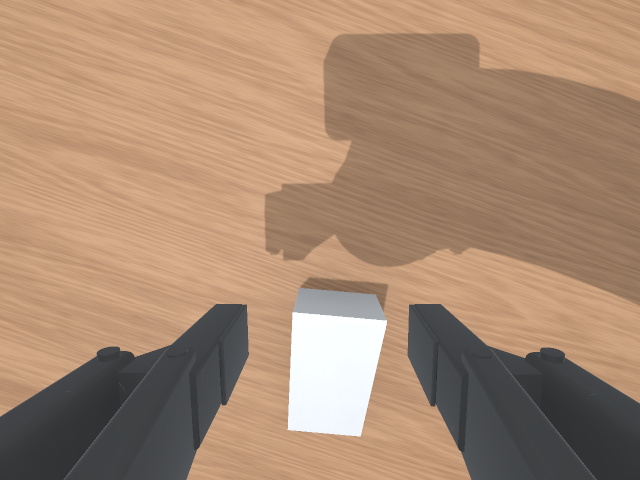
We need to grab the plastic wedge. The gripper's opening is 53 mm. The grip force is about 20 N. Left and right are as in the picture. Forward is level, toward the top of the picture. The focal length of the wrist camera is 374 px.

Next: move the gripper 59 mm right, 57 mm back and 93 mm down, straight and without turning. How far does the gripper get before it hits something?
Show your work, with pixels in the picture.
Path of the gripper's tip: (327, 330) to (425, 361)
Height above the table: 88 mm to -5 mm
After 69 mm, a finger hits the plastic wedge at (339, 334).
Answer: About 69 mm

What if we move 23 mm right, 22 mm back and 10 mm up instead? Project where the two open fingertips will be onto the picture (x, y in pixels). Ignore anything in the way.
(316, 411) and (486, 412)
